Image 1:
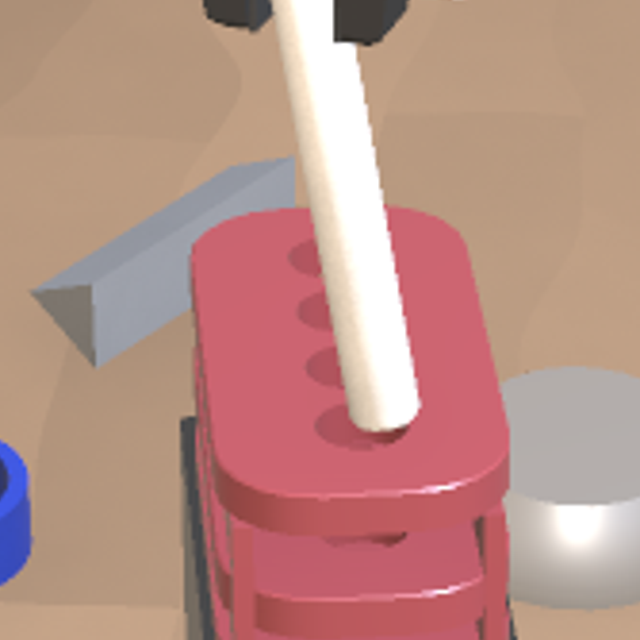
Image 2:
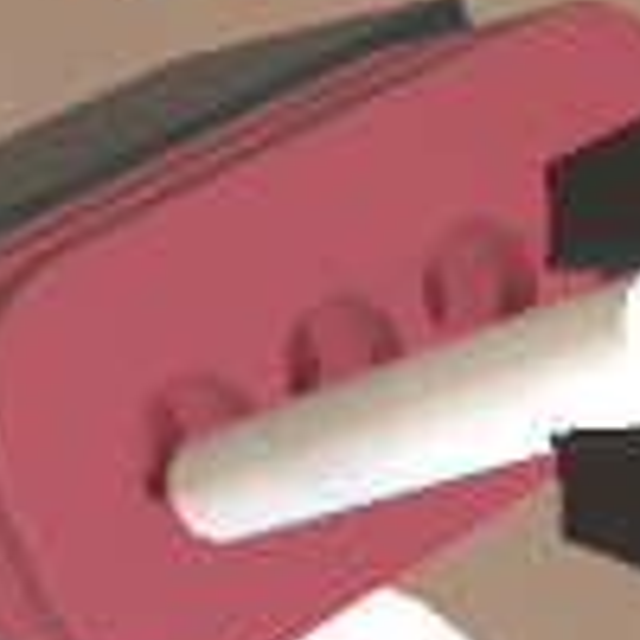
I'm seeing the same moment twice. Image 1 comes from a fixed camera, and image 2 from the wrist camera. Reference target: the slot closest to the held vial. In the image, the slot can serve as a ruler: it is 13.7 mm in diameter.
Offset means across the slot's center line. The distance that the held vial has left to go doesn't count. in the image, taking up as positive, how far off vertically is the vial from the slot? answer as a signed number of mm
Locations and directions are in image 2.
-3.6 mm
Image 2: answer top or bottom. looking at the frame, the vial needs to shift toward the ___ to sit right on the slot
top
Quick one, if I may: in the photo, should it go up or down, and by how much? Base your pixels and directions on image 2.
Up, 3.6 mm
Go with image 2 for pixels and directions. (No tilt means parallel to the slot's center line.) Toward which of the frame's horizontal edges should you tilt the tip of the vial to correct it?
Toward the top edge
